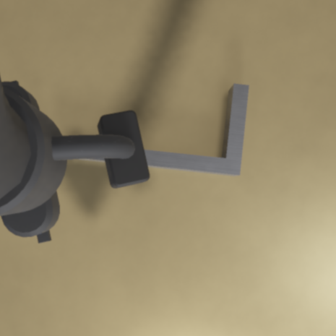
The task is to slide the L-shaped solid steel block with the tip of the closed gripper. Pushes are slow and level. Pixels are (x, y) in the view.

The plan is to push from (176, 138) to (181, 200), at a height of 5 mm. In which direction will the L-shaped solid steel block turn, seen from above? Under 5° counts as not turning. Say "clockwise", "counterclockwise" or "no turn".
no turn
